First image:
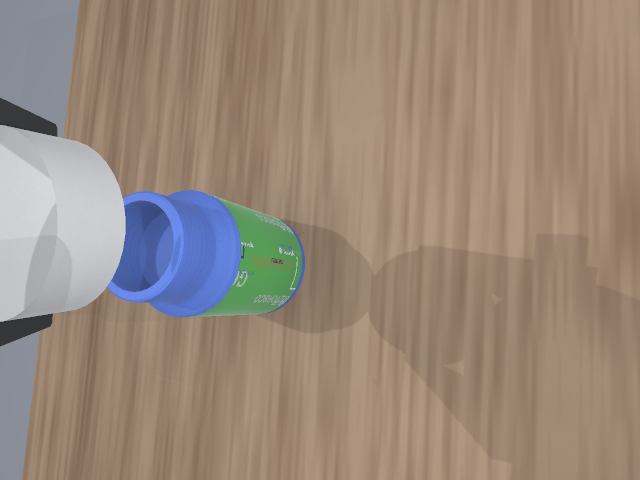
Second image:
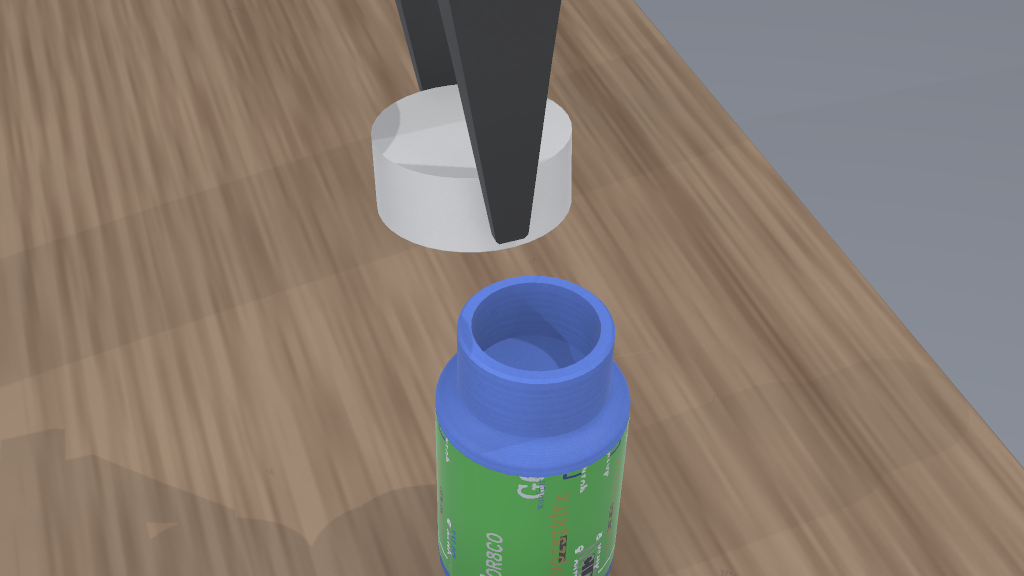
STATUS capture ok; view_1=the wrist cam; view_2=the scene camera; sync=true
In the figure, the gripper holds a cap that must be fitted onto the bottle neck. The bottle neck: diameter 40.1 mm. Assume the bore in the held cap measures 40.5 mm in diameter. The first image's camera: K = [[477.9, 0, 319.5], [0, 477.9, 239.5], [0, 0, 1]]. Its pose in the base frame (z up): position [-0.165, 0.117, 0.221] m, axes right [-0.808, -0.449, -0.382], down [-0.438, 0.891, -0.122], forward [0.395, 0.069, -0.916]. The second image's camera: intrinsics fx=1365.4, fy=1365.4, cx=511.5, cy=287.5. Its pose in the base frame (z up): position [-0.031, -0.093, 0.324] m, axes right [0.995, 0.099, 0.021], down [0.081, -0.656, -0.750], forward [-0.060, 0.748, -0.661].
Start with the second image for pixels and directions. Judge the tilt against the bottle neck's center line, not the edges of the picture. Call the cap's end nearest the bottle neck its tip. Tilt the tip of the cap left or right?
Left
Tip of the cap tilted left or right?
Right
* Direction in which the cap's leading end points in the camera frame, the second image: [0.02, 0.82, 0.57]
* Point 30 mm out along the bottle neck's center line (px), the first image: [63, 234]
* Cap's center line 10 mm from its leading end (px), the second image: [472, 161]
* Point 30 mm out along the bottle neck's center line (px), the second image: [540, 233]
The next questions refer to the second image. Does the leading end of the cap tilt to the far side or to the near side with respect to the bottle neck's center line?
Near side
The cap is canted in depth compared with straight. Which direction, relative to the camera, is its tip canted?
Toward the camera
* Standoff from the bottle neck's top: 44.3 mm
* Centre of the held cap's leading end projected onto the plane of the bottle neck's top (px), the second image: [473, 341]
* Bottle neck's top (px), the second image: [536, 325]
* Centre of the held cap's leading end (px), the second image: [474, 200]
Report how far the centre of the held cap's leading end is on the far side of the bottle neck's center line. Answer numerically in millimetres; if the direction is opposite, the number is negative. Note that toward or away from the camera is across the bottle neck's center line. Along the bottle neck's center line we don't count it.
-6.4
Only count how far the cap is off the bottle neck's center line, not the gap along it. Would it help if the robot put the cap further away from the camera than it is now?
Yes
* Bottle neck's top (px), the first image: [136, 245]
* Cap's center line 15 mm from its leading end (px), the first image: [3, 223]
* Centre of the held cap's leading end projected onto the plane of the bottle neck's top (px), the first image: [174, 244]
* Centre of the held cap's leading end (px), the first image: [61, 225]
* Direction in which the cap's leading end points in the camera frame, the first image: [0.39, 0.00, 0.92]
